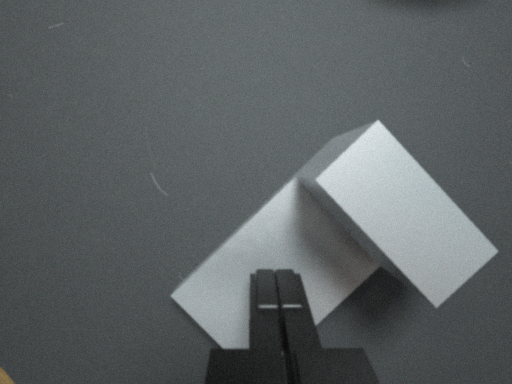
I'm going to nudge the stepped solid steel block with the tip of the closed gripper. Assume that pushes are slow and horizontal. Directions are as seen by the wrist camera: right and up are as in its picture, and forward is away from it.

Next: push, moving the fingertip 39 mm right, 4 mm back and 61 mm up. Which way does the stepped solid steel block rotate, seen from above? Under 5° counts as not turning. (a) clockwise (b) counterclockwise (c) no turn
a

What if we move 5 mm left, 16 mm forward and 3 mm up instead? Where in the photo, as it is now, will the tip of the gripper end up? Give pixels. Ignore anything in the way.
(263, 273)

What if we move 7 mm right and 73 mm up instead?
(290, 127)
